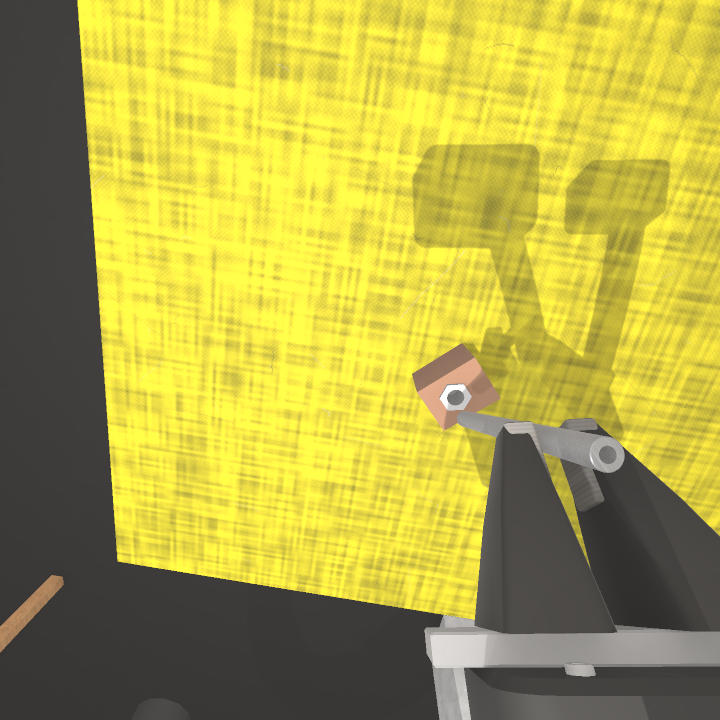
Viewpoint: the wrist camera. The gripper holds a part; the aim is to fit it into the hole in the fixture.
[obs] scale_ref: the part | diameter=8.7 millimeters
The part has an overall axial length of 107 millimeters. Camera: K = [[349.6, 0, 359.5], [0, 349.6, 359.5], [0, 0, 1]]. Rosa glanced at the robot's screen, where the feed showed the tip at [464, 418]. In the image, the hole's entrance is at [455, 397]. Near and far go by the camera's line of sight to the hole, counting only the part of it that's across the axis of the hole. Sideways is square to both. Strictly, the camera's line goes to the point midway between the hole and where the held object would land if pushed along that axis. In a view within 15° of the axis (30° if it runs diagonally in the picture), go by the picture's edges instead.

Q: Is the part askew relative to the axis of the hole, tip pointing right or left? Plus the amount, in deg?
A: Left, 14.4°
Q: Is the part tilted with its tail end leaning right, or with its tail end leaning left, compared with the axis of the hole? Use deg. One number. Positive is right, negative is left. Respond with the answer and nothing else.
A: +14.4
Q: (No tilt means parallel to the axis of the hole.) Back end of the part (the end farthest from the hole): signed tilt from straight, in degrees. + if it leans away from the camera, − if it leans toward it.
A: -18.0°
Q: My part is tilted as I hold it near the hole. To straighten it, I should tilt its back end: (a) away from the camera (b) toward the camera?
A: a
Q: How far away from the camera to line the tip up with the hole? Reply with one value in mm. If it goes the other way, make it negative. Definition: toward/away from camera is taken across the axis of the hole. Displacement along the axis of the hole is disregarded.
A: +2
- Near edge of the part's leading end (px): [460, 412]
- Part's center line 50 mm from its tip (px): [504, 428]
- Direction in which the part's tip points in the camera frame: [-0.03, 0.09, 1.00]
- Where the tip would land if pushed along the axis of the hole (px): [452, 396]
